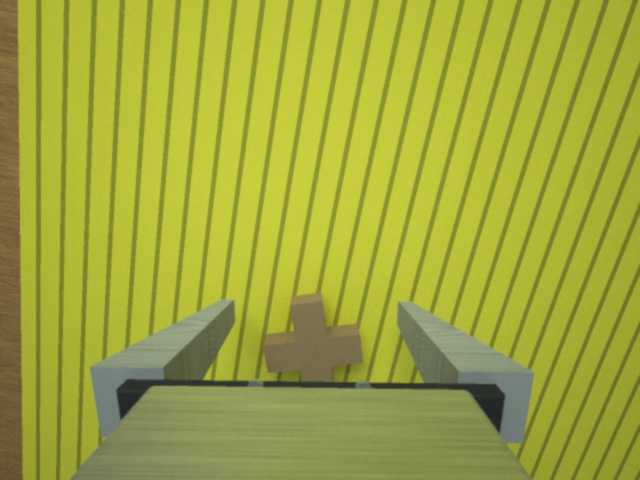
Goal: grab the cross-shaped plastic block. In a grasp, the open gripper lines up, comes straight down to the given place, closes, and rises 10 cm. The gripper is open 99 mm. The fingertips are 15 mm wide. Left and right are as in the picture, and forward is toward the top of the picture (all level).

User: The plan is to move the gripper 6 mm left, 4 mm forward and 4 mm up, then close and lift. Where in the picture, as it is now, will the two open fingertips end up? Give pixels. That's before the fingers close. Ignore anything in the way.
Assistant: (222, 306) and (389, 308)

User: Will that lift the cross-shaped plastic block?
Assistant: No.

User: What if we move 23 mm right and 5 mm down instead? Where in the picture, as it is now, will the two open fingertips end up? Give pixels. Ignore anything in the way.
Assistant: (273, 306) and (431, 308)
